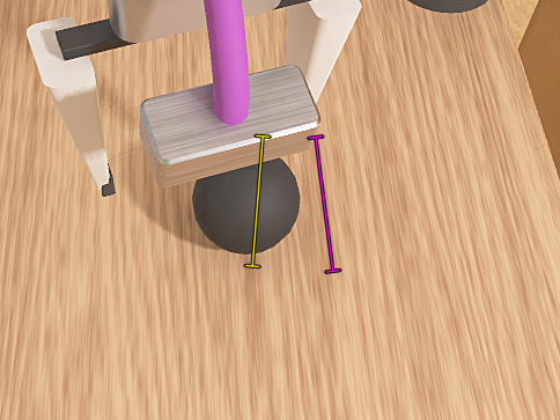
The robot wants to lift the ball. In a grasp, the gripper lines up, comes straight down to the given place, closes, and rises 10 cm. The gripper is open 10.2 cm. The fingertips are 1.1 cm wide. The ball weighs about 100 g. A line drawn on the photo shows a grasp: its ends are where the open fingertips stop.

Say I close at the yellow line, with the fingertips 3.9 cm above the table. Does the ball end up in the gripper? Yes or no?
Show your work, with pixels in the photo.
Open fingertips: (252, 266) and (262, 136)
Way in: clear.
The fingers overlap it by 3.0 cm from their tips.
Width at the pads: 6.7 cm
Once gripped, the pads press on it about 10° from head-on.
Weight: about 100 g
Center of mass: (246, 200), 0.8 cm horizontally from the middle of where it's gripped
The pads can hold that.
Answer: Yes
